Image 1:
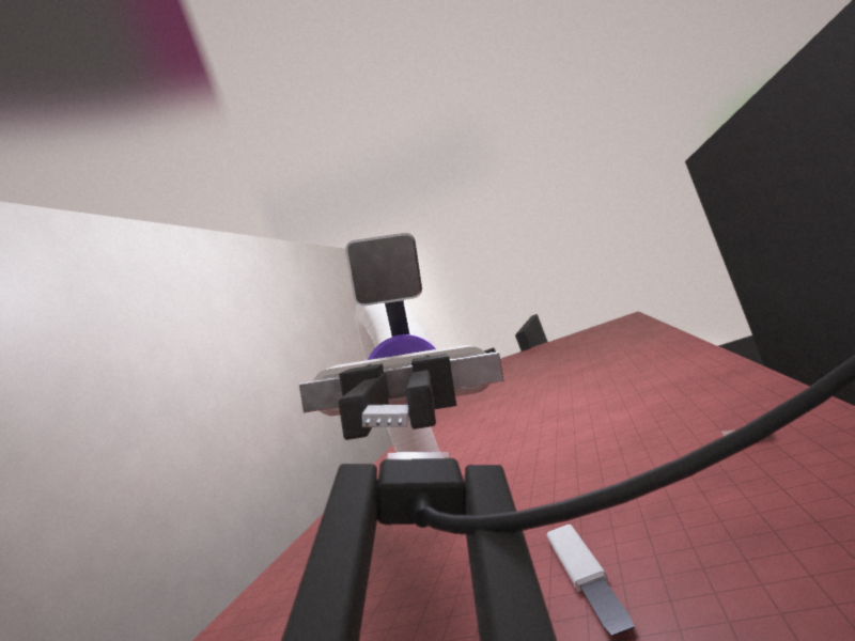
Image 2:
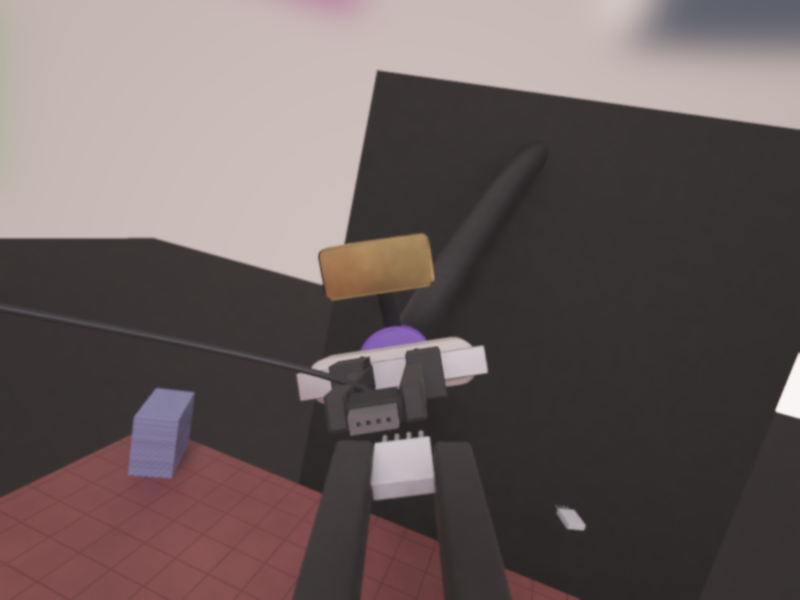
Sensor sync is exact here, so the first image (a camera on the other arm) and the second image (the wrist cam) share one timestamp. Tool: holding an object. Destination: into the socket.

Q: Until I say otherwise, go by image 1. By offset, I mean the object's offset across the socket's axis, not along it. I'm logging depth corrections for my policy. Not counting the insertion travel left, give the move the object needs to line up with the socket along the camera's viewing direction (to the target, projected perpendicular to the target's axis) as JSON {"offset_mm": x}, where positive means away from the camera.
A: {"offset_mm": 4}
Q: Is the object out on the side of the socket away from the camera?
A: No
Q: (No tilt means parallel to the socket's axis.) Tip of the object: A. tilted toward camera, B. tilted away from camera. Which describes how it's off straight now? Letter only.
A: A
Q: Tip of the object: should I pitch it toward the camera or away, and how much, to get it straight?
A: Away, 6.4°
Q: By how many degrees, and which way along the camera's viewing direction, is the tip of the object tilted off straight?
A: 6.4° toward the camera
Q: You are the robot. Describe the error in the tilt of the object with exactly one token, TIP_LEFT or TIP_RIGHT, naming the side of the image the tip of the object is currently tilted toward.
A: TIP_LEFT
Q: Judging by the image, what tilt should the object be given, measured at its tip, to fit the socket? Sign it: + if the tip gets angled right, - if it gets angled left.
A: 2.5°
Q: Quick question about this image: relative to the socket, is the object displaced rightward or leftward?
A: It's displaced leftward.
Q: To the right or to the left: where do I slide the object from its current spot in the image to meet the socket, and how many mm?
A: To the right, 10 mm
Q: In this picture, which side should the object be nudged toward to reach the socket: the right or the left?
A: It should be nudged toward the right.
